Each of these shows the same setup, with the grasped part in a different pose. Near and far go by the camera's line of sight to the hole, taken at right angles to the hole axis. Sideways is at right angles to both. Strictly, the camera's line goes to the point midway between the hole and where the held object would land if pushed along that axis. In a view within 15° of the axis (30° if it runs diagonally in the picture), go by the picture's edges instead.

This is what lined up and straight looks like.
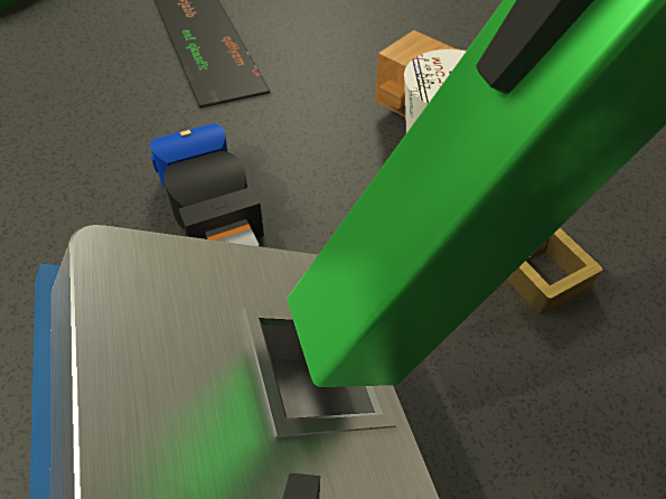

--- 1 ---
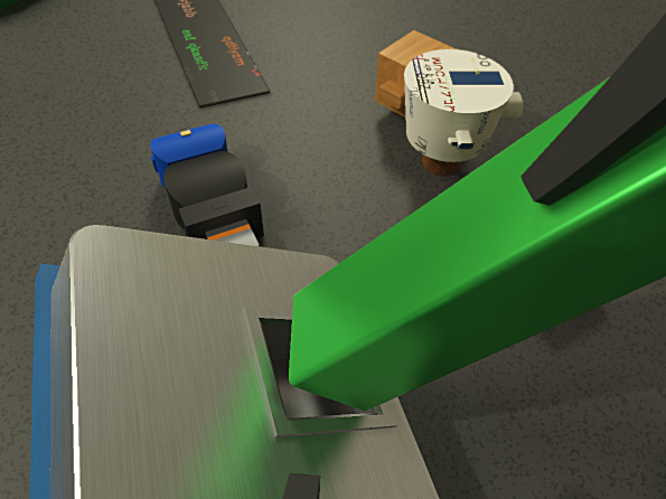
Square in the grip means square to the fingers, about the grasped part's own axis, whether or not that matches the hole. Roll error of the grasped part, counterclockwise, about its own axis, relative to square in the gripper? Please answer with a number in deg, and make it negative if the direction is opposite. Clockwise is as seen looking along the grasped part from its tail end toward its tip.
-15

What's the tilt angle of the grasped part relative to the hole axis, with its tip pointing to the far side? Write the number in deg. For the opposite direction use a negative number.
+2

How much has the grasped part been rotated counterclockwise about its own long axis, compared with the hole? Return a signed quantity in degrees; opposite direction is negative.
-14

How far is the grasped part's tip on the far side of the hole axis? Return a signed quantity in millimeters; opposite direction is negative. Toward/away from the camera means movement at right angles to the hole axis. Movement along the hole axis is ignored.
+2.2
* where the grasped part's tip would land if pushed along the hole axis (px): (323, 360)

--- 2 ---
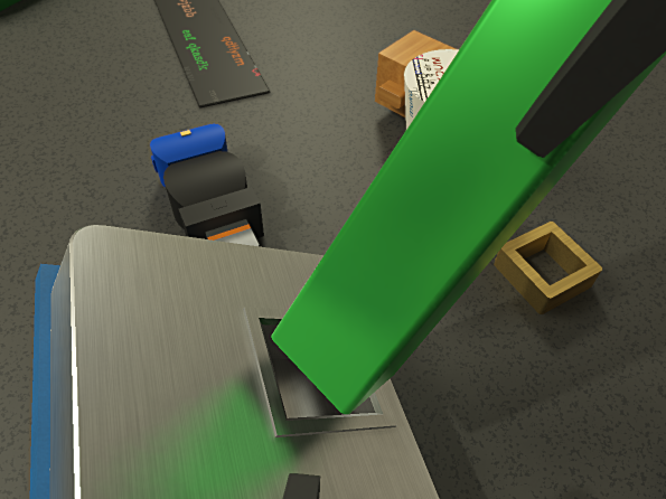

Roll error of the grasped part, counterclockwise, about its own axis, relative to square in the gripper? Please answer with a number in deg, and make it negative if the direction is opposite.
-26

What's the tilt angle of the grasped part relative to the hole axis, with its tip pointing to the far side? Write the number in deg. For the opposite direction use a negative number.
-5

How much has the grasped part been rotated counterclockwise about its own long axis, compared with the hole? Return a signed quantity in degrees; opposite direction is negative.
+29

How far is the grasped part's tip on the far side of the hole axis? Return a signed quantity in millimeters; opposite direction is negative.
-2.7
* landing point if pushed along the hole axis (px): (319, 373)
